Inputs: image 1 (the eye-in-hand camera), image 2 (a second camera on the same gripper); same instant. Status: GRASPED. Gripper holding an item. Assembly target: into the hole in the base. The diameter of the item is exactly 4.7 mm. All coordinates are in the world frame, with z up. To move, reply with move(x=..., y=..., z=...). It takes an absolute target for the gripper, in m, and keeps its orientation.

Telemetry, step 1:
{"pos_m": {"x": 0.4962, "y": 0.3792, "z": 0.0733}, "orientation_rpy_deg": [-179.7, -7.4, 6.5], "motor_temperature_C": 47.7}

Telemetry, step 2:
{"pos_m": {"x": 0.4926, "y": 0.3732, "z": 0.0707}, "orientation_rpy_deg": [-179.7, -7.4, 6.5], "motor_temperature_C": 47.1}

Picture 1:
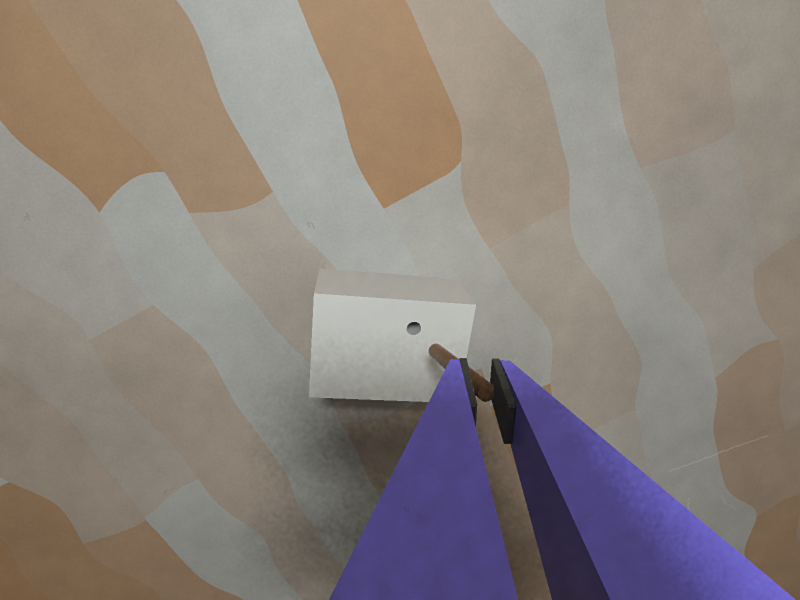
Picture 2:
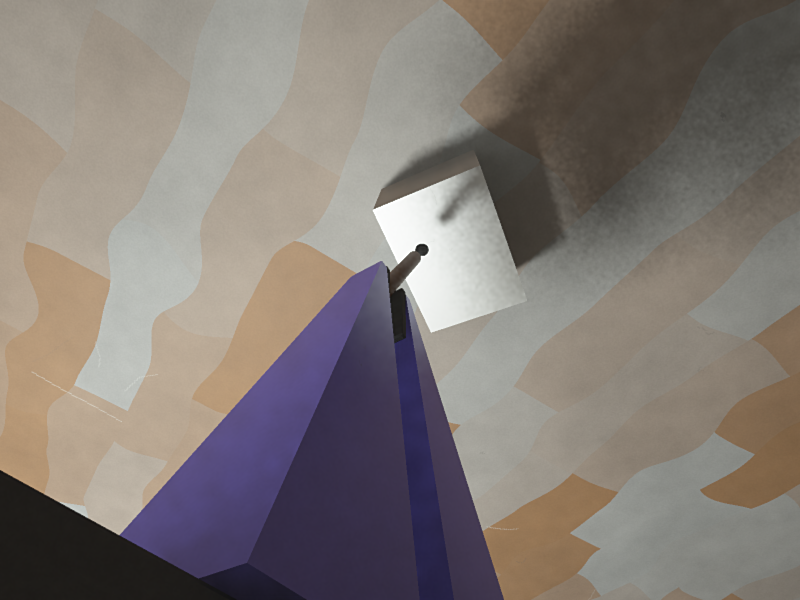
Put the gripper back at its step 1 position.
move(x=0.4962, y=0.3792, z=0.0733)
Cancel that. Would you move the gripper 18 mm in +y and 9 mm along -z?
move(x=0.4926, y=0.3912, z=0.0617)
